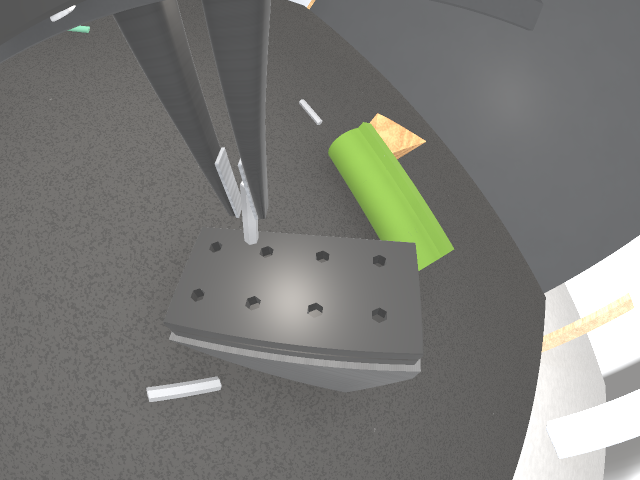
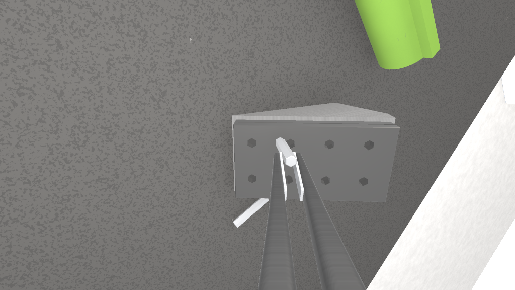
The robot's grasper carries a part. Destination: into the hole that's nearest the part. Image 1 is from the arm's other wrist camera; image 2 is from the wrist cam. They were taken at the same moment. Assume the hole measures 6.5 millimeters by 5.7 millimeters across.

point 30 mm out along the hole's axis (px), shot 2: [294, 162]
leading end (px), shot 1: [251, 239]
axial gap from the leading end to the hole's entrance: 4.3 mm
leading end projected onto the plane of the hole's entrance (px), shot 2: [279, 139]

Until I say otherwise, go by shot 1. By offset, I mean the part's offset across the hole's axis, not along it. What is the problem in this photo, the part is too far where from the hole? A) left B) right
A

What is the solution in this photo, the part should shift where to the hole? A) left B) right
B
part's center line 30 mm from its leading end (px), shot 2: [290, 160]
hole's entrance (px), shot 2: [290, 143]

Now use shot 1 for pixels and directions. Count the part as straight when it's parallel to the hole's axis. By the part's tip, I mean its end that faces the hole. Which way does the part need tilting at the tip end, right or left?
Right

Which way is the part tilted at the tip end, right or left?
Left
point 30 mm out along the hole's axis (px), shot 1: [254, 201]
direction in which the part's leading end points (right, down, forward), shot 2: [-0.09, -0.31, 0.95]
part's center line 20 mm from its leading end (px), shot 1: [249, 206]
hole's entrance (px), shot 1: [266, 251]

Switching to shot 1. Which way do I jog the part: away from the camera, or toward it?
toward

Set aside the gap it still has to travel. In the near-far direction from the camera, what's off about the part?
It's too far from the camera.
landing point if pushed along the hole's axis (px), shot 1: [253, 246]
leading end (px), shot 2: [279, 141]
